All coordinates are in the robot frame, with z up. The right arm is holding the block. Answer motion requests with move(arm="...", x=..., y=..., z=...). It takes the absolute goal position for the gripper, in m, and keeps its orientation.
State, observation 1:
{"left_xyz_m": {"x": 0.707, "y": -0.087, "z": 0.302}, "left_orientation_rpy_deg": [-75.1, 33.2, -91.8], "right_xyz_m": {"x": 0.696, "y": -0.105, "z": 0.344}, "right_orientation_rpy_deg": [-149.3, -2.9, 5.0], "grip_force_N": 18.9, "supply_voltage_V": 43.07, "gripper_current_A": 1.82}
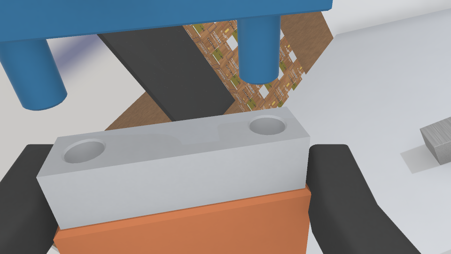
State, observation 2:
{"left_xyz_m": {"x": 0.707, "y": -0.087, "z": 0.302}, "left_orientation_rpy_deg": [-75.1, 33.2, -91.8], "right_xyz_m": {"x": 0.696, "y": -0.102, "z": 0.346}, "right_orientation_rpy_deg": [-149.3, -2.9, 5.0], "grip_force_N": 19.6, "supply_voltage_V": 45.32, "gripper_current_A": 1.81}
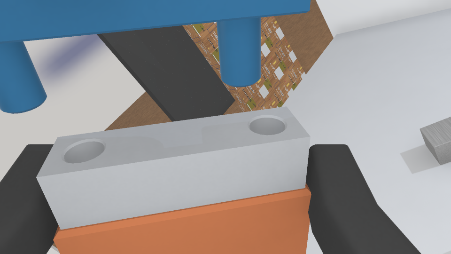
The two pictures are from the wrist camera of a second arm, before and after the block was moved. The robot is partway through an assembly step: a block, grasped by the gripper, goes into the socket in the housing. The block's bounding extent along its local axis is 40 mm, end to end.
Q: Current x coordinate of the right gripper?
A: 0.696 m
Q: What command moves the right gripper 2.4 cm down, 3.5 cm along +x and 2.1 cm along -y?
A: move(arm="right", x=0.731, y=-0.123, z=0.322)
